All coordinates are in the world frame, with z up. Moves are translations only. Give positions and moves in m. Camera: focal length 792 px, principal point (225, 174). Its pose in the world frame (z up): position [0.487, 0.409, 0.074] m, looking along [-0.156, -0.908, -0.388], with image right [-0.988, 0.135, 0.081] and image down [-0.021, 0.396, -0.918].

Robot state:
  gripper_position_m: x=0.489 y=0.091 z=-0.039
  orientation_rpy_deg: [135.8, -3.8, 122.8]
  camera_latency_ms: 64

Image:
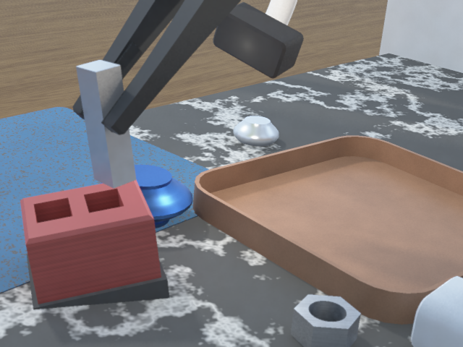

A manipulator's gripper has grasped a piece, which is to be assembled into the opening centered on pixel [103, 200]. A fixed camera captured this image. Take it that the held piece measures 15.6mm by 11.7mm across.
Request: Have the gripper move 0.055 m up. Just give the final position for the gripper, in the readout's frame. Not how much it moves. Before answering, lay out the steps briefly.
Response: Now at x=0.489 y=0.091 z=-0.039
Move by x=0.000 y=0.000 z=0.055
x: 0.489 + 0.000 = 0.489
y: 0.091 + 0.000 = 0.091
z: -0.039 + 0.055 = 0.016
Answer: x=0.489 y=0.091 z=0.016
